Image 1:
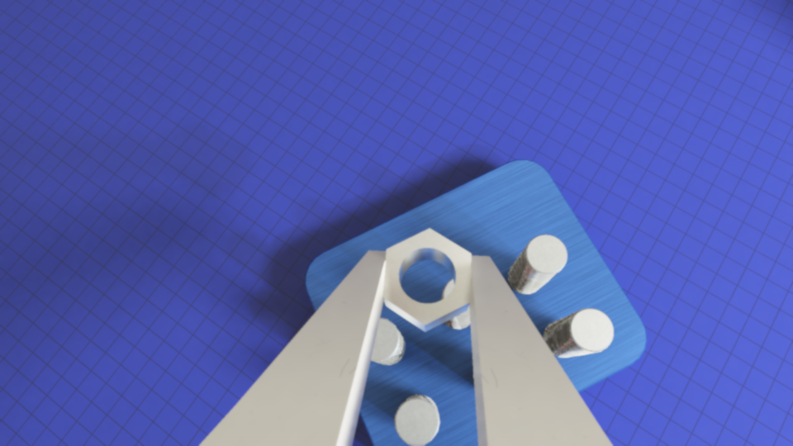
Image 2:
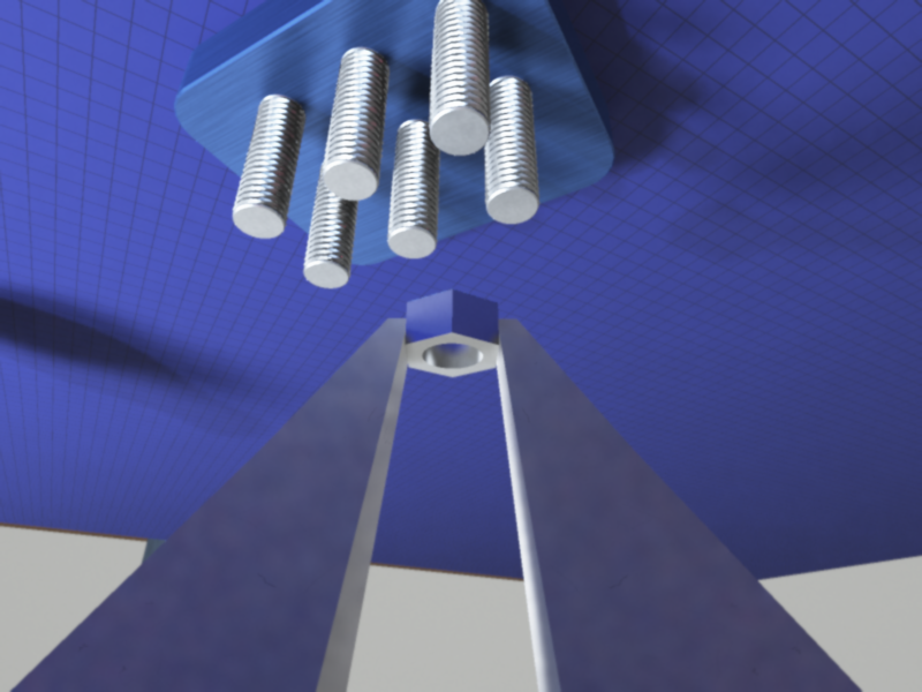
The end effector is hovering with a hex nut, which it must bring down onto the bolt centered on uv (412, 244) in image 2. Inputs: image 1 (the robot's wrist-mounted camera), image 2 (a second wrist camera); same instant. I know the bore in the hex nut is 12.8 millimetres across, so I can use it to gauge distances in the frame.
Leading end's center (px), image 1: (427, 285)
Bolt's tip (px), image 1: (463, 295)
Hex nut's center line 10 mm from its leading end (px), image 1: (427, 275)
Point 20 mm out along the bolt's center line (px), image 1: (468, 283)
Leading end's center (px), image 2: (452, 314)
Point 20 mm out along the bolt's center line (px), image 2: (408, 315)
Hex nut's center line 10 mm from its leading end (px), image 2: (452, 355)
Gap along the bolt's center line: 20 mm
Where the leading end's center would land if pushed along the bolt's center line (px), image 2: (453, 241)
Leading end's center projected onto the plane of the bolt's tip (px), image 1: (427, 298)
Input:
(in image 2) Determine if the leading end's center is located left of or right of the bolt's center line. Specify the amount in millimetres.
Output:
Right, 10 mm
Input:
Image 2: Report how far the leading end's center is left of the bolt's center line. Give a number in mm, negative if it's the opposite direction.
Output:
-10
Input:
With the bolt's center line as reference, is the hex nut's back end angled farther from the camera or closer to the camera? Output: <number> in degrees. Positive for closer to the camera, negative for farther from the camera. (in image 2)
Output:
-3
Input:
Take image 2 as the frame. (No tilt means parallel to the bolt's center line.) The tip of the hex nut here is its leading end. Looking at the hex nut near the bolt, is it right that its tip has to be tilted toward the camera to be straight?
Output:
No
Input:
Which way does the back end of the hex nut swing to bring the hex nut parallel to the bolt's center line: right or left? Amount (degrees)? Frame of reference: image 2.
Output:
0 degrees
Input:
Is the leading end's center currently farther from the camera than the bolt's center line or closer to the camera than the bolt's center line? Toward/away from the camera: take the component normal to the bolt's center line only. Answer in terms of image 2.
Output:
Closer
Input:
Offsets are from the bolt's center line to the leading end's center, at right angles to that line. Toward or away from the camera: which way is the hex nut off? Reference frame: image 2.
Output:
Toward the camera
